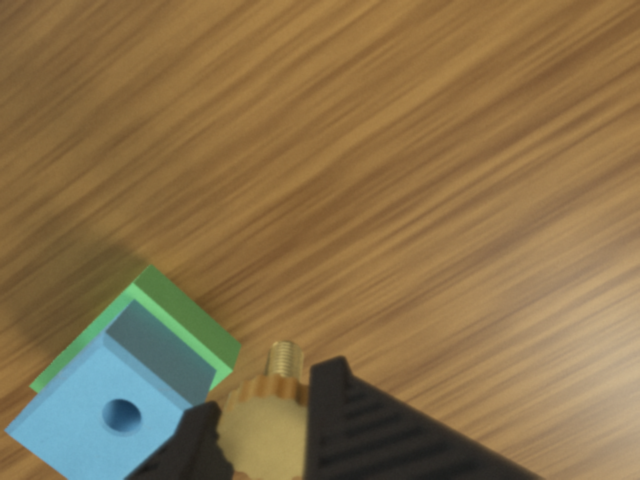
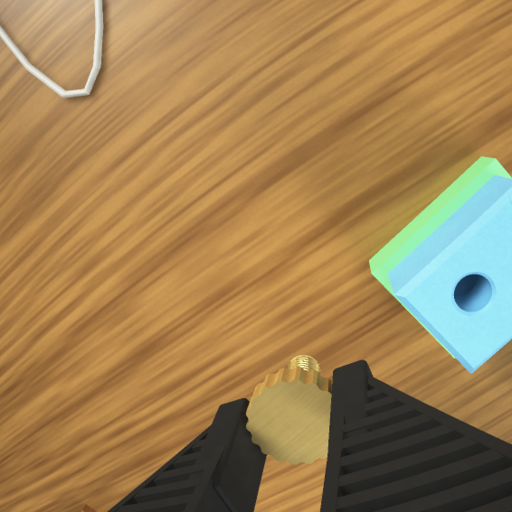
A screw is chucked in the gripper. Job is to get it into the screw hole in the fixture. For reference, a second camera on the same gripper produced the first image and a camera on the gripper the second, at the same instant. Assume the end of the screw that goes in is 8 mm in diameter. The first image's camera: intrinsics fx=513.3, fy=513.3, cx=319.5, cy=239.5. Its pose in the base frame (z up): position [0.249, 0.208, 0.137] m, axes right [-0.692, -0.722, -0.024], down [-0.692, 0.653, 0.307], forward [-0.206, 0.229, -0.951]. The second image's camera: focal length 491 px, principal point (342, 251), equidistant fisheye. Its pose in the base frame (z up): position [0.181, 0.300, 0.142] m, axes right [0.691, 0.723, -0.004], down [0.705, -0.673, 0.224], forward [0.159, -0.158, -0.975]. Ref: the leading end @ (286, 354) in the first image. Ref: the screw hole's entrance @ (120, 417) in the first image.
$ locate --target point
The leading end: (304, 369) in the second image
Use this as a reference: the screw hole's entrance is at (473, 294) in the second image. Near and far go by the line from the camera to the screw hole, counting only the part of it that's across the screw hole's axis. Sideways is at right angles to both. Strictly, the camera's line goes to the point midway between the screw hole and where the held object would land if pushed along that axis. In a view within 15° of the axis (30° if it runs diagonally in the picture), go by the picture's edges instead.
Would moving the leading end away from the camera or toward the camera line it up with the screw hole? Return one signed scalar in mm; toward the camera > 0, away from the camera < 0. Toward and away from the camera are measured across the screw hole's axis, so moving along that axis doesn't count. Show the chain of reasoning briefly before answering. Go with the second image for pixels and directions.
The second image: leading end at (304, 369), screw hole at (473, 294)
The first image: leading end at (286, 354), screw hole at (120, 417)
Let g be the gap along the axis, d the offset away from the second image's camera, and s the offset to the right in the second image
s ≈ -43.3 mm
In the second image it looks -10.9 mm out along the axis: 0.4 g + 0.81 d + 0.43 s = -10.9
In the first image it looks -26.7 mm out along the axis: 0.67 g - 0.51 d + 0.53 s = -26.7
Solving: g = 1.2 mm, d = 8.9 mm
Final answer: 8.9
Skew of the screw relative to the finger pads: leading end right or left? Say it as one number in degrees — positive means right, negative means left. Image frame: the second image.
-3
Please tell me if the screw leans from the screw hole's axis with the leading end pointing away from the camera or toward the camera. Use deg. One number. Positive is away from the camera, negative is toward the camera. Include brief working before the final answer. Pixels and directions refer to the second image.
If it were straight, the screw would be seen about 27° from end-on
It's seen about 24° from end-on
Its rear end leans 27 - 24 = 3° toward the camera, so its leading end points away from the camera
Final answer: 3
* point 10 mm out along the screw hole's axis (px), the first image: (102, 446)
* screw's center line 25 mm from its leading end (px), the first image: (272, 433)
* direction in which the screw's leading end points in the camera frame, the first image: [0.04, -0.36, 0.93]
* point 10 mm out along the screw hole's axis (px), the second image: (485, 308)
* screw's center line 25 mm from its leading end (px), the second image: (295, 420)
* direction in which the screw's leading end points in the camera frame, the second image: [-0.01, -0.17, 0.98]
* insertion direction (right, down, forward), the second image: [0.00, -0.22, 0.97]
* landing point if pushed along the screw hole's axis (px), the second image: (304, 366)
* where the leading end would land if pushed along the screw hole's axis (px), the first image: (286, 351)
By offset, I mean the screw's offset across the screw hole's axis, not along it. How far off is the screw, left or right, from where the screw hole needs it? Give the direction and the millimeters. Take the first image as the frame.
29.3 mm right
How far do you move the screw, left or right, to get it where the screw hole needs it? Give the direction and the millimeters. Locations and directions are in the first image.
29.3 mm left
